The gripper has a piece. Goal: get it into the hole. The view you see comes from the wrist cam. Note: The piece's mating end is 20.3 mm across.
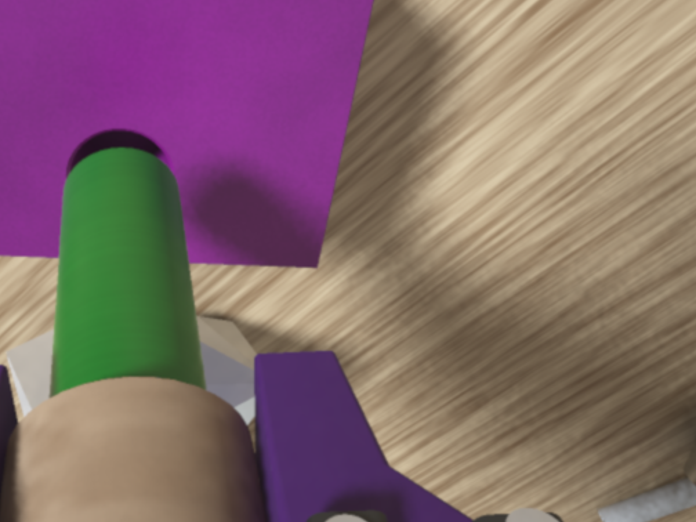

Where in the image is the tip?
(121, 196)
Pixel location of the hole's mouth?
(120, 177)
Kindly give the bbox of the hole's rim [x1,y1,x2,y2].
[70, 132, 171, 220]
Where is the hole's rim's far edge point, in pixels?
(118, 220)
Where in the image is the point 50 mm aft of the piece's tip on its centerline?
(130, 438)
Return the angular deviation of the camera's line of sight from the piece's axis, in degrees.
36 deg
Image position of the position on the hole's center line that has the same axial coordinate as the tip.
(116, 248)
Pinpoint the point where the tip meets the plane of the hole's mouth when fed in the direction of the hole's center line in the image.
(125, 131)
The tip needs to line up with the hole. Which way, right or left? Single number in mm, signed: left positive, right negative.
0.4
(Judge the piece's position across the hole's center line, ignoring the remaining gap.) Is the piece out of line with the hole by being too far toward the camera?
Yes
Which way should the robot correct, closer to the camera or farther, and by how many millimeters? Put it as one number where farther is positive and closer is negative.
+10.9 mm
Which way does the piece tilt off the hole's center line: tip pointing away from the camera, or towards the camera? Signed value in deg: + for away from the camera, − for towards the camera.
-6
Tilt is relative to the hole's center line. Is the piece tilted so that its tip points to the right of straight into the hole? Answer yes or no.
no
